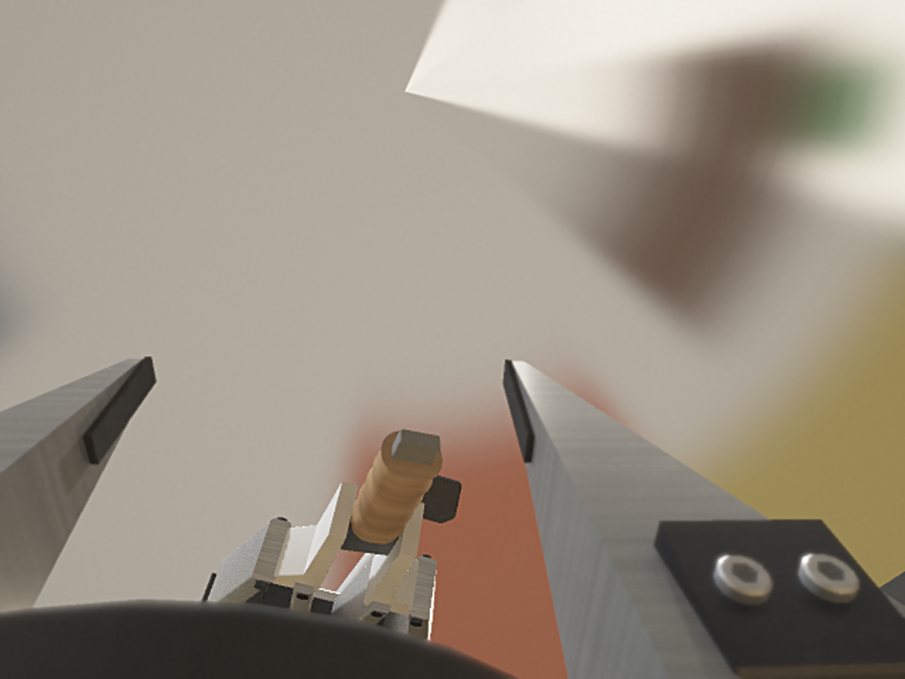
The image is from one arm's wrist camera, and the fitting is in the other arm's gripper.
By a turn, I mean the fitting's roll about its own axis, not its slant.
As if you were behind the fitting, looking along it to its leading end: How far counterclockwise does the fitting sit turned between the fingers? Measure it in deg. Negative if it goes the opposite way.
-7.0
